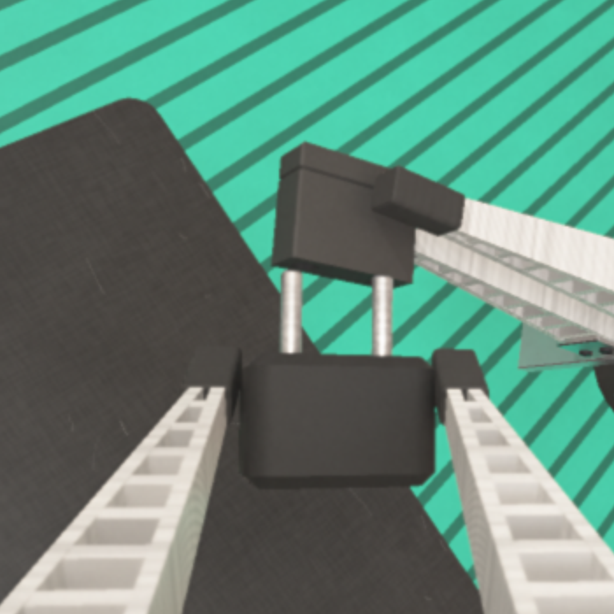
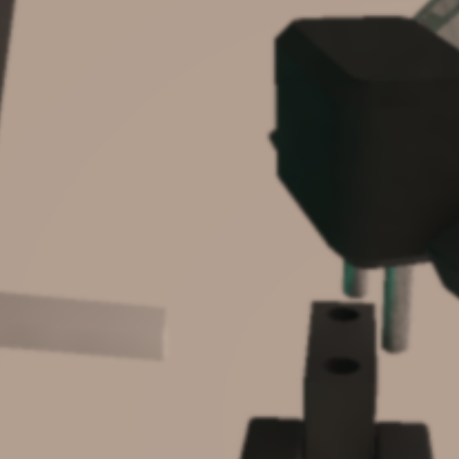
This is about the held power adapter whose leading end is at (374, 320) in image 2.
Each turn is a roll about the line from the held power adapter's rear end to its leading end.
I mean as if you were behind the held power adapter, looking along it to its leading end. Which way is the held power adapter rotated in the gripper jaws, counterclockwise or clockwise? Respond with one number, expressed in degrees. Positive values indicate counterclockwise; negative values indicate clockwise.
-11
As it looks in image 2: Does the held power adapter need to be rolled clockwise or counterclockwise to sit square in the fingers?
Counterclockwise
